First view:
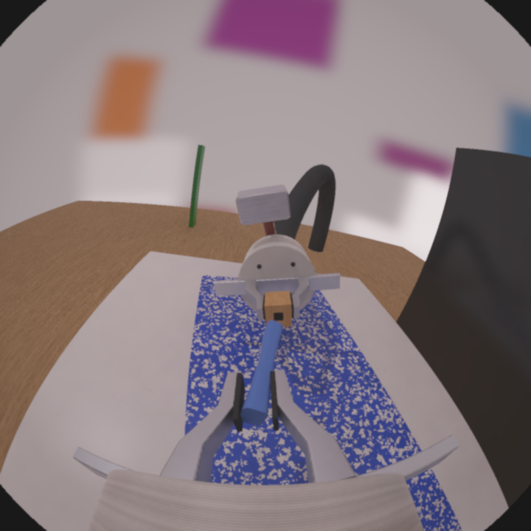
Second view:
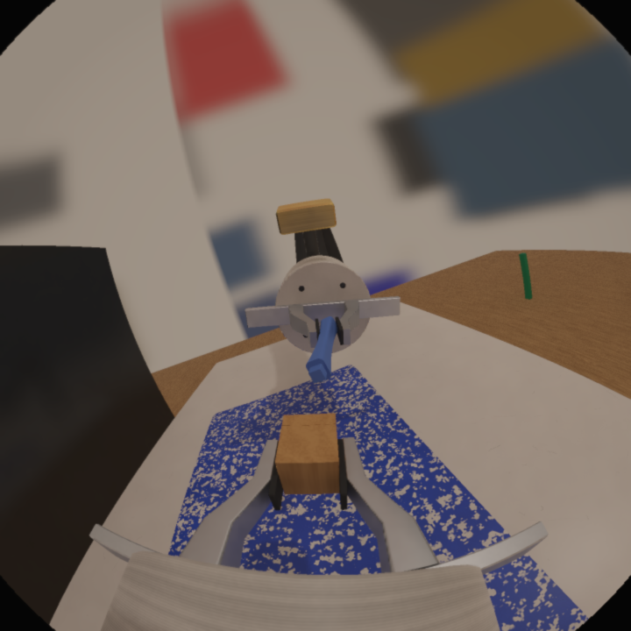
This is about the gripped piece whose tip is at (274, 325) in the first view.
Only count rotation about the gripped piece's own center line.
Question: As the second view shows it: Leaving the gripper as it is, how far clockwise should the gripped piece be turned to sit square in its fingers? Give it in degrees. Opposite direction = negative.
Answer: 23
